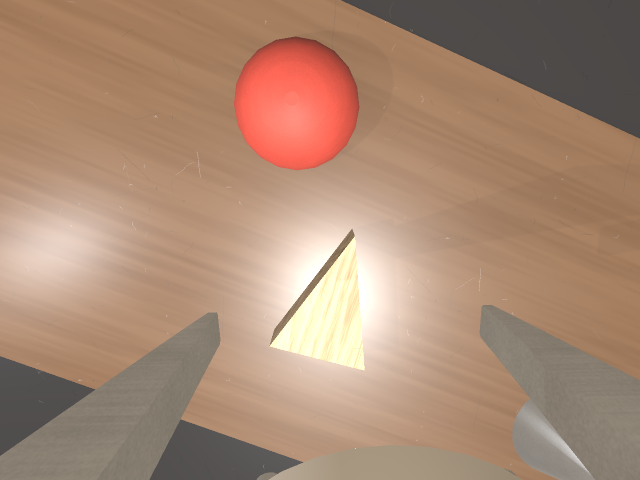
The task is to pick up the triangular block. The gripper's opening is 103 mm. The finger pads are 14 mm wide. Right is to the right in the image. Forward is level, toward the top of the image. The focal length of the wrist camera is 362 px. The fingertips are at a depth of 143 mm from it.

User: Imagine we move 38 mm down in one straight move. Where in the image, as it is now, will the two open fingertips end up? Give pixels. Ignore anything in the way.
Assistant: (240, 291) and (448, 285)

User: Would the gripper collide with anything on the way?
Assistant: No
